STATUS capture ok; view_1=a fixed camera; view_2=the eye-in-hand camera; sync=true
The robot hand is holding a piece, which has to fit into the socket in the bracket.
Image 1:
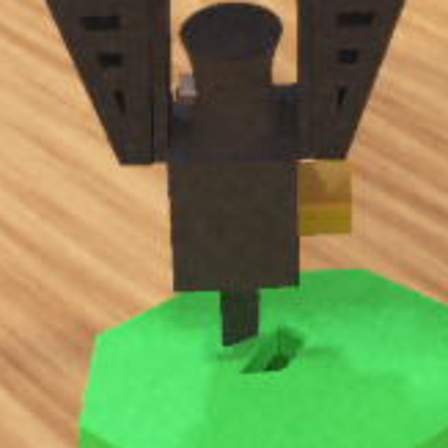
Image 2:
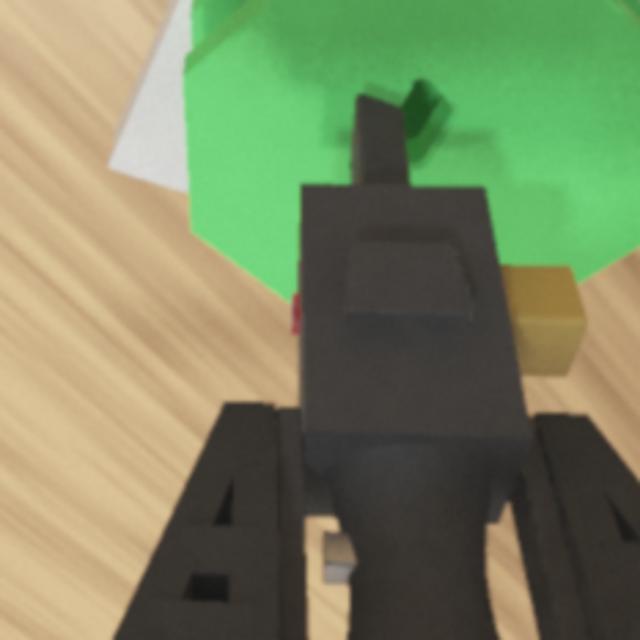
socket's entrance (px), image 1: [276, 350]
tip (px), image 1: [241, 317]
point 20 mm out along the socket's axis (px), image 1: [274, 205]
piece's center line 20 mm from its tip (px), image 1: [237, 192]
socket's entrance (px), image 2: [415, 131]
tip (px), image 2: [375, 129]
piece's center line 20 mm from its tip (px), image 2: [394, 335]
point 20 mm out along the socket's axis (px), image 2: [447, 294]
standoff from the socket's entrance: 3 mm
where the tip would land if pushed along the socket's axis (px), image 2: [372, 107]
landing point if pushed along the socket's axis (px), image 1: [242, 339]
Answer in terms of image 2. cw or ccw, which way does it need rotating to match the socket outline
cw
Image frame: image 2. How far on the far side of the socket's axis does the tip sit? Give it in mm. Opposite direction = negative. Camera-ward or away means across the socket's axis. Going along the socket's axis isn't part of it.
-4
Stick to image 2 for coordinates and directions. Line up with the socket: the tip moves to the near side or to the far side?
far side
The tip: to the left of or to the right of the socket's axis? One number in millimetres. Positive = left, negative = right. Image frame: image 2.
4
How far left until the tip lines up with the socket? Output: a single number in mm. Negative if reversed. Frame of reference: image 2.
-4
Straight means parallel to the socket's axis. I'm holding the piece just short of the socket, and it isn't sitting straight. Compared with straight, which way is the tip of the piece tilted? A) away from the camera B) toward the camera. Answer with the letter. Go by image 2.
B
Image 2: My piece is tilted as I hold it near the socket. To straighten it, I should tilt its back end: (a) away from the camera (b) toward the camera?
b
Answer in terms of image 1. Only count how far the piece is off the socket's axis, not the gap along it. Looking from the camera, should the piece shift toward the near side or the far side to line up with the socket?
Near side
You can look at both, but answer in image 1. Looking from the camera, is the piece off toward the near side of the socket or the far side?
Far side
